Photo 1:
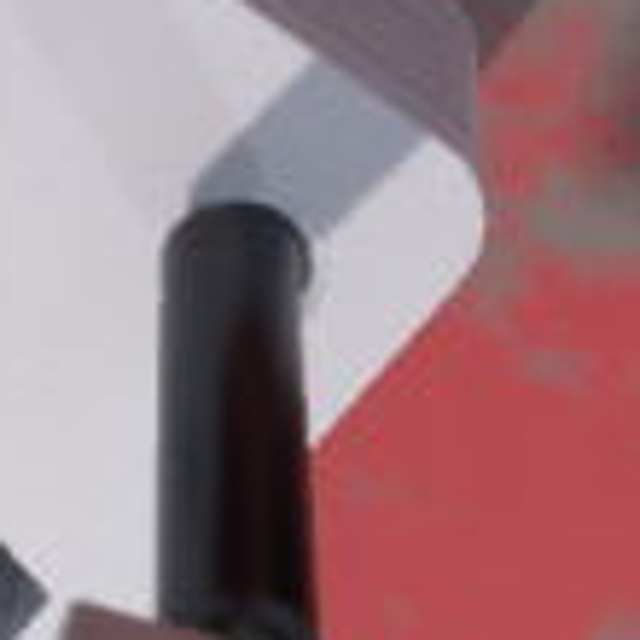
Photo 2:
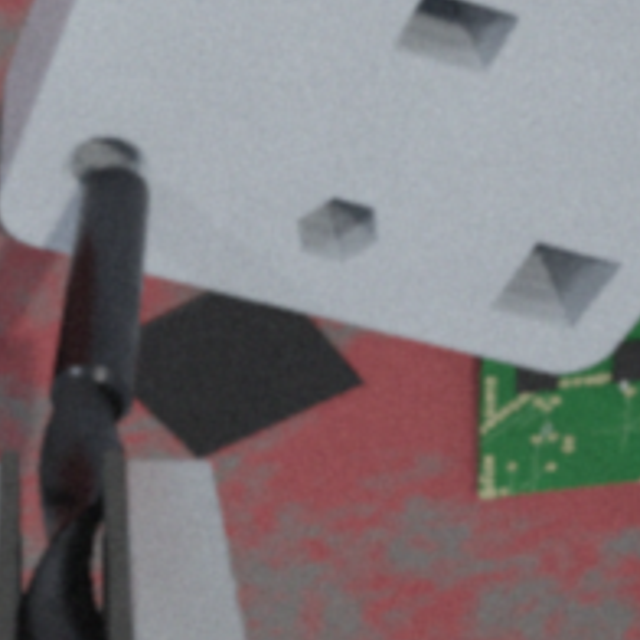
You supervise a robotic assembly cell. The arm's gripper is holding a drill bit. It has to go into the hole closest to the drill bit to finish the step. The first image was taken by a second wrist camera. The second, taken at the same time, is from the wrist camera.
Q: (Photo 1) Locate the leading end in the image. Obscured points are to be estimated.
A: [229, 255]
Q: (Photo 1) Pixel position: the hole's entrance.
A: [242, 270]
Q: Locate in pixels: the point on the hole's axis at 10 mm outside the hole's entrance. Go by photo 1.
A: [230, 359]
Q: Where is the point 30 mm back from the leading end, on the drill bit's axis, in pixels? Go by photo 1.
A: [236, 619]
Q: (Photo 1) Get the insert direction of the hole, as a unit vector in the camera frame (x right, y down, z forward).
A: [0.00, -0.56, 0.83]
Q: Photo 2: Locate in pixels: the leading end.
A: [116, 190]
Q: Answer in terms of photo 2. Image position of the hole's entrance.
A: [105, 170]
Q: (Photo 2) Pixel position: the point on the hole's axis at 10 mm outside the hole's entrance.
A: [108, 230]
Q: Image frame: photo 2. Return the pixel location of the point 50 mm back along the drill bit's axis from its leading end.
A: [72, 553]
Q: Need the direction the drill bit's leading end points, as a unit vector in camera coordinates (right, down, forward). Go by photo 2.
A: [0.10, -0.53, 0.84]
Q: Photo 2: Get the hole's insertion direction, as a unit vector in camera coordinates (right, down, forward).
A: [0.00, -0.60, 0.80]
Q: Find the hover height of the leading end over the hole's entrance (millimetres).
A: 2 mm
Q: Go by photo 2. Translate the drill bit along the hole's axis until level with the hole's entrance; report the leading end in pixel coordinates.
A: [115, 181]
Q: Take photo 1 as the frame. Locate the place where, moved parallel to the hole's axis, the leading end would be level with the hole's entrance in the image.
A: [231, 241]
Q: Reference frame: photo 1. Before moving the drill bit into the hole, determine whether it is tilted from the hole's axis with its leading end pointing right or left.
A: Left
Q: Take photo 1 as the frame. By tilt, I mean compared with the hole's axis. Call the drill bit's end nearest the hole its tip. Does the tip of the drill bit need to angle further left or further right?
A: Further right
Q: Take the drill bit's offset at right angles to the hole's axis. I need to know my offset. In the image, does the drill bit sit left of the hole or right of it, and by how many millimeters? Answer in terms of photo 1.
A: Left of it, 1 mm
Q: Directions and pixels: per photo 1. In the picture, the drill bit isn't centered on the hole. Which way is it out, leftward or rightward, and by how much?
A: Leftward, 1 mm
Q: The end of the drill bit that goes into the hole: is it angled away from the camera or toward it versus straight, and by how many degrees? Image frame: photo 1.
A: Toward the camera, 6°
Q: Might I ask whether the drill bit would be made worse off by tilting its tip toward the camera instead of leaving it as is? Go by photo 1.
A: Yes
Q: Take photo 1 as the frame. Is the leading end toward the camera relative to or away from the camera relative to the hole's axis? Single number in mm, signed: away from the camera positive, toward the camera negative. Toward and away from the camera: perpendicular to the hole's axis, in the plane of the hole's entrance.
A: -2
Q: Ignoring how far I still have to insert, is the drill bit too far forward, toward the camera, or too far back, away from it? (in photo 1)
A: It's too far forward.
